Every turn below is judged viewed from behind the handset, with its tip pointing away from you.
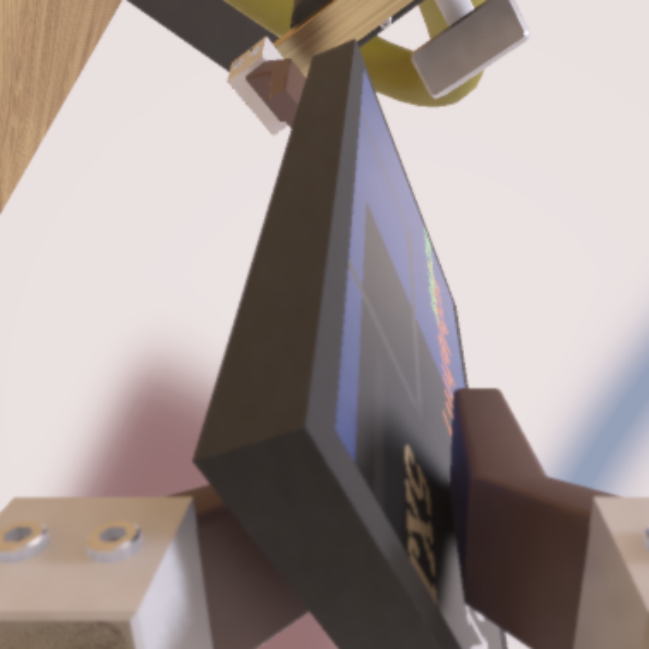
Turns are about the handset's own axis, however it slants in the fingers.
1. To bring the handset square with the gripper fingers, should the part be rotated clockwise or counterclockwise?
clockwise
